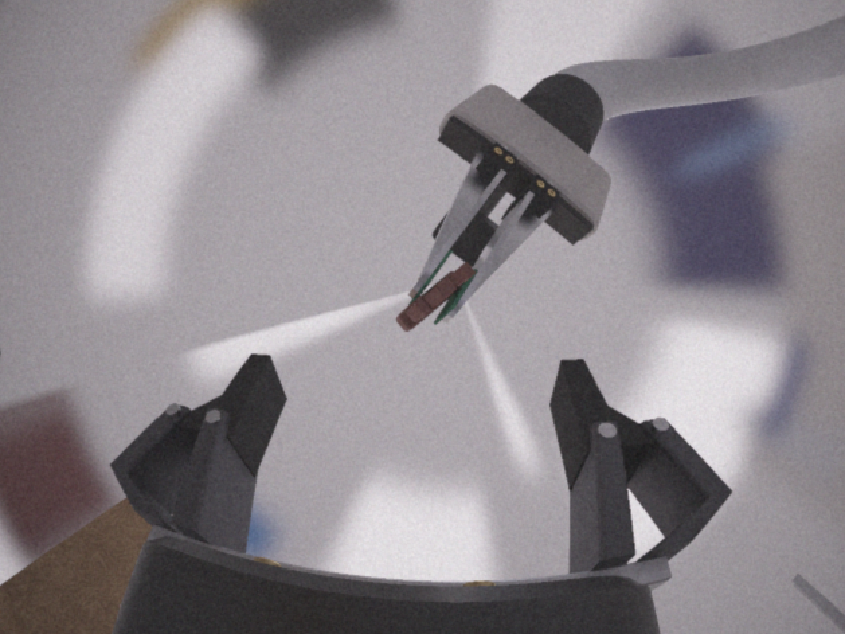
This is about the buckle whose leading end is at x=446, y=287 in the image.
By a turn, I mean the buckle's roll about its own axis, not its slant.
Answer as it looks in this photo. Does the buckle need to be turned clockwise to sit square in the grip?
No

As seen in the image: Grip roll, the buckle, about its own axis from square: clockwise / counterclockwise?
Clockwise

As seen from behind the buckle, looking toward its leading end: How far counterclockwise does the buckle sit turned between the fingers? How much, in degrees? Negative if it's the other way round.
14
